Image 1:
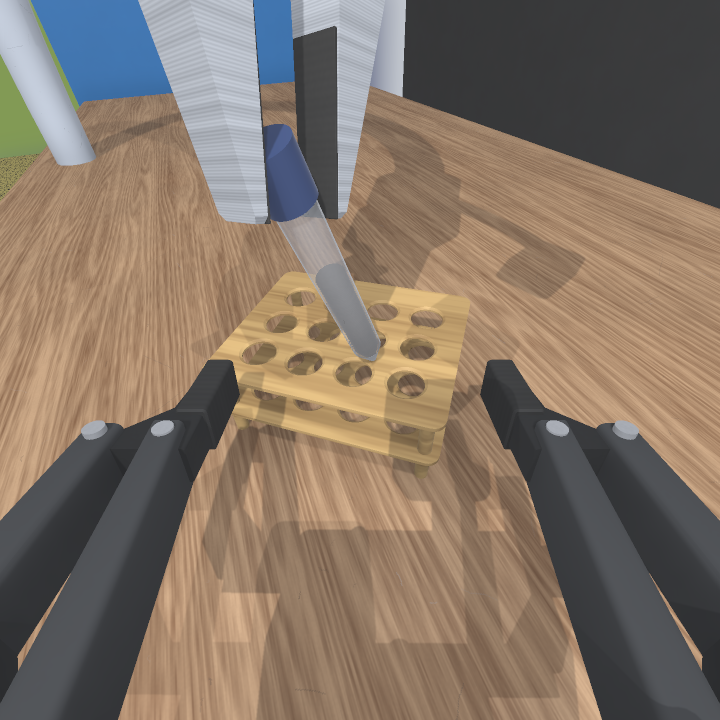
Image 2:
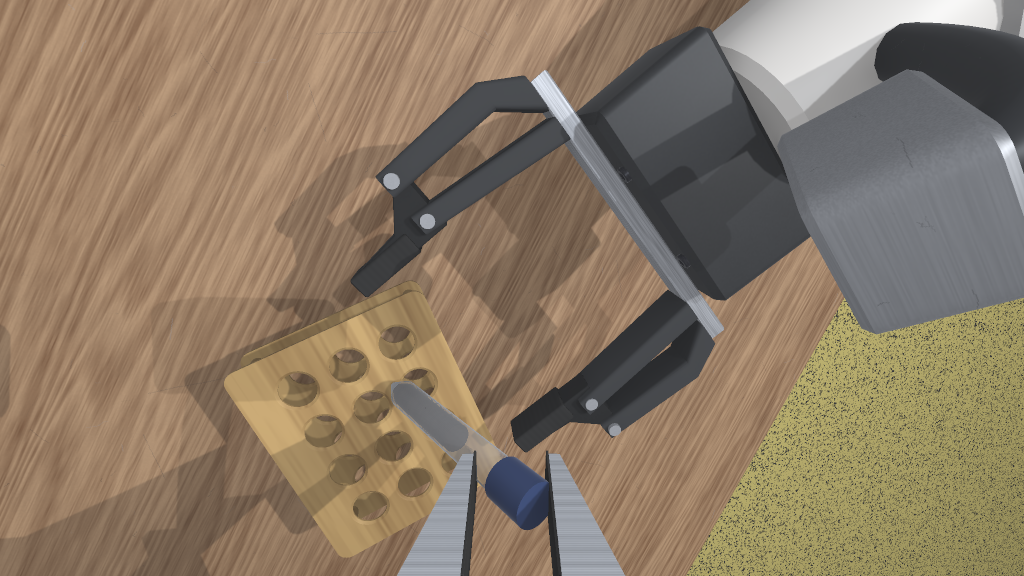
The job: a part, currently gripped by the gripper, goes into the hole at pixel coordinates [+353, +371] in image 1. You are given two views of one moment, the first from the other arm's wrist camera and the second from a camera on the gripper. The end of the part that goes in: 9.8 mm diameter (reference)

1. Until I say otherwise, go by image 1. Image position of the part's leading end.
(372, 358)
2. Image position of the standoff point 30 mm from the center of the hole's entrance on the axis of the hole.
(349, 299)
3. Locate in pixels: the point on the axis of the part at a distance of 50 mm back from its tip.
(321, 259)
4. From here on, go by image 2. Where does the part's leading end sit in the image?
(393, 385)
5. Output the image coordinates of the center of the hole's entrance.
(418, 385)
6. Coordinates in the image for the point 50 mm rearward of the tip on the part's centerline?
(467, 447)
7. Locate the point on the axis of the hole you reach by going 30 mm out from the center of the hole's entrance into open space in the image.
(427, 424)
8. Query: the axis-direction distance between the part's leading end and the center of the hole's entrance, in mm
1 mm
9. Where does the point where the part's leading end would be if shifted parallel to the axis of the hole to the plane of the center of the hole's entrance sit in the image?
(393, 384)
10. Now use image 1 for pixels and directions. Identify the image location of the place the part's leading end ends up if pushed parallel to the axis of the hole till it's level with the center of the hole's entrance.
(372, 359)
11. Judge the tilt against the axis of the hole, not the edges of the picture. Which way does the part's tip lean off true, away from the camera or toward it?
Away
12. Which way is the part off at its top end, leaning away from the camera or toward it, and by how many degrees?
Toward the camera, 16°
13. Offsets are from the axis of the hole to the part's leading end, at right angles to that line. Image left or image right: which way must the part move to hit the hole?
Image left
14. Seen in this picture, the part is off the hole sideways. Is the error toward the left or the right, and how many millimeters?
Toward the right, 7 mm
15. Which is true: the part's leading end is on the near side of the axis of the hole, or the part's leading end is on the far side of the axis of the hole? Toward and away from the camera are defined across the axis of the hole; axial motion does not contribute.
Far side
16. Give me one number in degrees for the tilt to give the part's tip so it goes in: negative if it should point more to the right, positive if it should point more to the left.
+15°
